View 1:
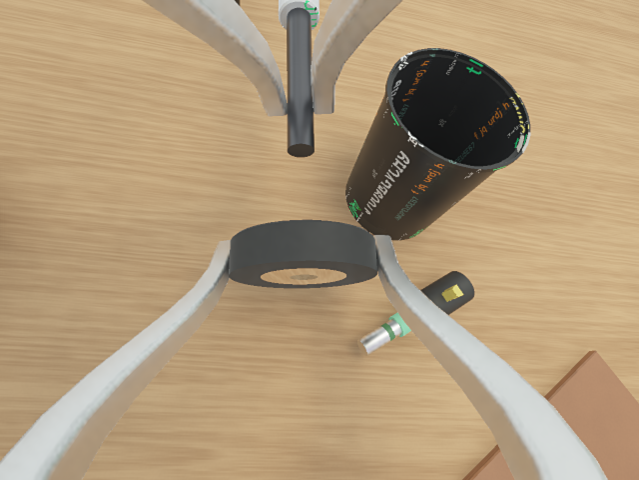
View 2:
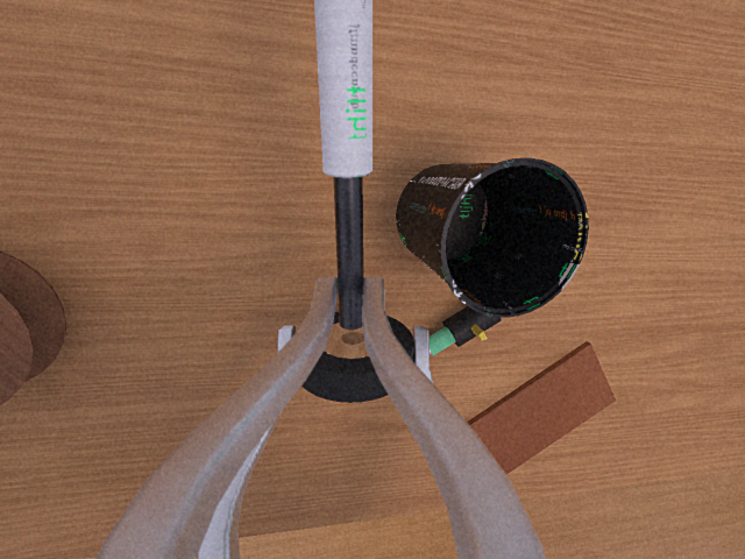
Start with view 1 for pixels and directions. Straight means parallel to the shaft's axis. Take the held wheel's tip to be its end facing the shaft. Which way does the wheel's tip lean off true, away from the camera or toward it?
Away
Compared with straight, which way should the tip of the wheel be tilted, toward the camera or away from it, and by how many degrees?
Toward the camera, 2°
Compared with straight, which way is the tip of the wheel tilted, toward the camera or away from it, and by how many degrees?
Away from the camera, 2°
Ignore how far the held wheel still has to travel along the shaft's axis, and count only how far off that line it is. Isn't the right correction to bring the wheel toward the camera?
Yes
